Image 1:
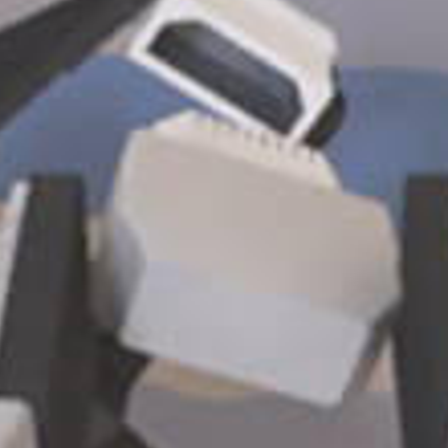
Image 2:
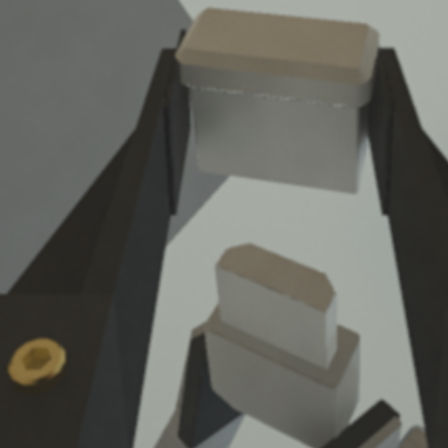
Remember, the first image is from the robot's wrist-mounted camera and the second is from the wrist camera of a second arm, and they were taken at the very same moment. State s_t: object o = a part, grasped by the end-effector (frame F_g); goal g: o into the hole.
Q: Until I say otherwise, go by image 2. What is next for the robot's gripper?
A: Turn the part 14° clockwise, as seen from its tail end. Shift the part 2.0 mm right and 0.6 mm towards the camera. Then guide it straight in.
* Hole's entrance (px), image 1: (231, 72)
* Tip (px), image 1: (245, 159)
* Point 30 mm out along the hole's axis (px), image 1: (229, 157)
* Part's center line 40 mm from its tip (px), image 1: (244, 328)
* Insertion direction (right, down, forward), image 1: [0.00, -0.24, 0.97]
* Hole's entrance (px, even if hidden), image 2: (283, 157)
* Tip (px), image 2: (277, 272)
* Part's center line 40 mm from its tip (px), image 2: (285, 406)
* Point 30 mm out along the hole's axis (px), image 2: (289, 282)
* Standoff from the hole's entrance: 27.8 mm
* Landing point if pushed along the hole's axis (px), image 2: (271, 155)
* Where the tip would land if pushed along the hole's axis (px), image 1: (244, 80)
